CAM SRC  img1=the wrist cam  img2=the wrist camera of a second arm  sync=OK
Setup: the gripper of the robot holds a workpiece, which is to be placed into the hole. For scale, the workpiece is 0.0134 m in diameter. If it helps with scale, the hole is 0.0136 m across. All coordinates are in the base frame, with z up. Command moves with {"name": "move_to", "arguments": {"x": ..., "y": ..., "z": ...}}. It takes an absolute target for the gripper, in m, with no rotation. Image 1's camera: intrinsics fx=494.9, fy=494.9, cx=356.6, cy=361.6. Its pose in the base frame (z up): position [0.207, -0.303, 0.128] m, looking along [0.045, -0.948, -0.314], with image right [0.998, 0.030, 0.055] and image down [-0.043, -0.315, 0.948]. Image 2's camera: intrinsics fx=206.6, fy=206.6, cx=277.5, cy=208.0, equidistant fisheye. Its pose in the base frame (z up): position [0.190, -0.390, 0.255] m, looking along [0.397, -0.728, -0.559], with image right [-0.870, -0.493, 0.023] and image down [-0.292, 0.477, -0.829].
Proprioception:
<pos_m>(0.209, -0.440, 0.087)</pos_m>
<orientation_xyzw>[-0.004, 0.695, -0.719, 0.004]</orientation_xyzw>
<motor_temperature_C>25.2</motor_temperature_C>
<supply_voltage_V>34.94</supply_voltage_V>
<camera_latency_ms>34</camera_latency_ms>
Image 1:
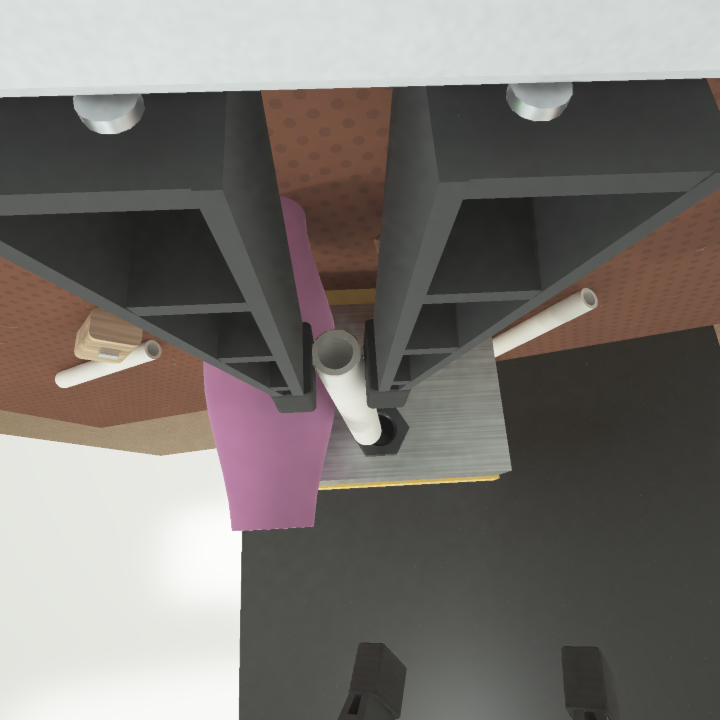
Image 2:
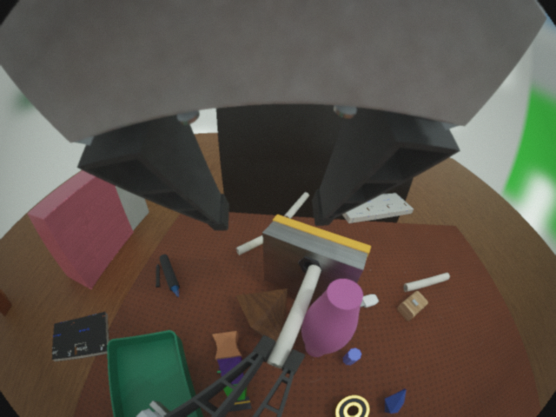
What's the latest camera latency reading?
34 ms

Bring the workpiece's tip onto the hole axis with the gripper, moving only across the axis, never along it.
{"name": "move_to", "arguments": {"x": 0.215, "y": -0.440, "z": 0.086}}

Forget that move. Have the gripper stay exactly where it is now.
{"name": "move_to", "arguments": {"x": 0.209, "y": -0.440, "z": 0.087}}
